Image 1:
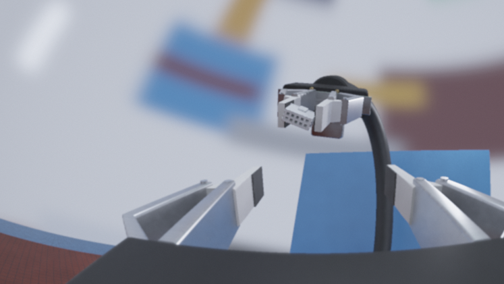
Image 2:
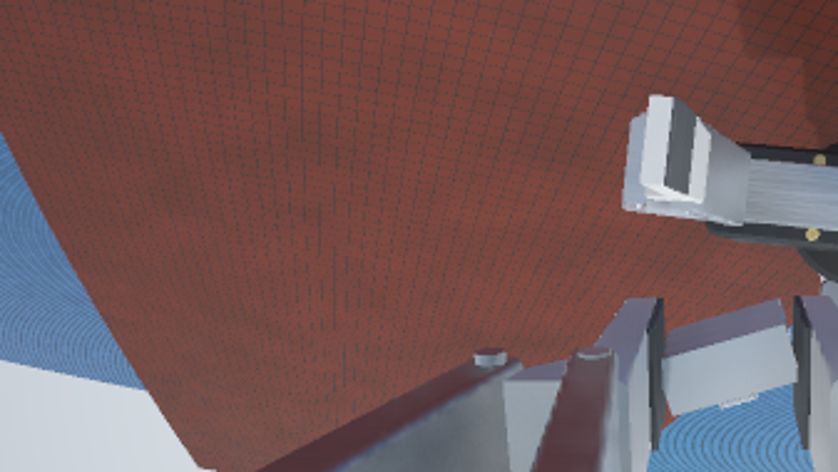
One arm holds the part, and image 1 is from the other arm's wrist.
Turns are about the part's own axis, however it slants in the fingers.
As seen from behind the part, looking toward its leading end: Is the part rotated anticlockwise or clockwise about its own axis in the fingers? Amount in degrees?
Anticlockwise, 17°
